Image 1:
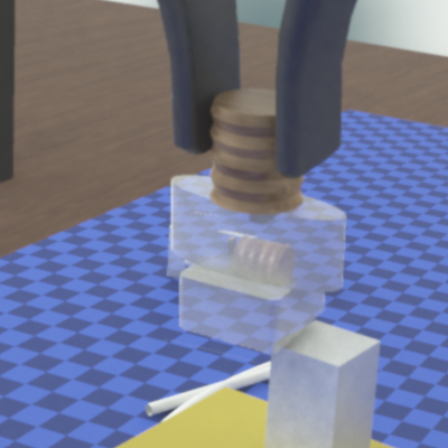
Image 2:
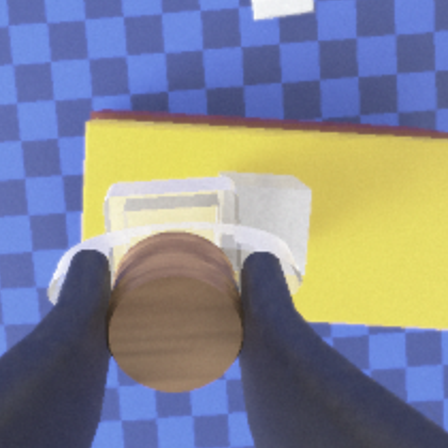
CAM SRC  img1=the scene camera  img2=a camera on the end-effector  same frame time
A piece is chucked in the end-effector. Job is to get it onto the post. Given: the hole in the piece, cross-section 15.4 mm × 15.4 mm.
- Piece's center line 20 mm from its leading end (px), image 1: (256,224)
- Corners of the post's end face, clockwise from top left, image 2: (224,185), (311,190), (304,275), (219,270)
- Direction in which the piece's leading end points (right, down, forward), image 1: [-0.07, 0.94, 0.35]
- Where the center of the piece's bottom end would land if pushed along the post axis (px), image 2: (174,238)
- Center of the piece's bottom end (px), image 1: (253,318)
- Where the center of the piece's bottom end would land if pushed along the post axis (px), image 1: (253,324)
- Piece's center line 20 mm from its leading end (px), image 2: (174,275)
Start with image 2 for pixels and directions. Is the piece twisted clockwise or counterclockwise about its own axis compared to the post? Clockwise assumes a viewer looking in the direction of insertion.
Counterclockwise
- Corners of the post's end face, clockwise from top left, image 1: (271,343), (315,320), (380,340), (338,366)
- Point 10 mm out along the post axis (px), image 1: (330,293)
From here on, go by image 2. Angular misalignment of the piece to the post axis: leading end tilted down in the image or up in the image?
Up
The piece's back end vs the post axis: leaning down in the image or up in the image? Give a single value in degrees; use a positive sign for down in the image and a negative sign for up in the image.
5
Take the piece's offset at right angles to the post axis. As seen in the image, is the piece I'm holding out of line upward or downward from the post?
downward
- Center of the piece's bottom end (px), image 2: (174,239)
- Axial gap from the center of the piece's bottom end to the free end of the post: 1 mm
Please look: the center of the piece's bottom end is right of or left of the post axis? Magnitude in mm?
16 mm left
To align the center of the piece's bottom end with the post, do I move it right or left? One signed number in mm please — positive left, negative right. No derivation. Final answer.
-16
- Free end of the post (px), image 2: (265,230)
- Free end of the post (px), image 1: (326,342)
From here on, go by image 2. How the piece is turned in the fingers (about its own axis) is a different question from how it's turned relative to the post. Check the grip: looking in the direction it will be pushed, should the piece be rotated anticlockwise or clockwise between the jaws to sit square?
It should be rotated clockwise between the jaws.
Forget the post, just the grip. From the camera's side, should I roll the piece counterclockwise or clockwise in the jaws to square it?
clockwise
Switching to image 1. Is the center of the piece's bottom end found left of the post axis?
Yes
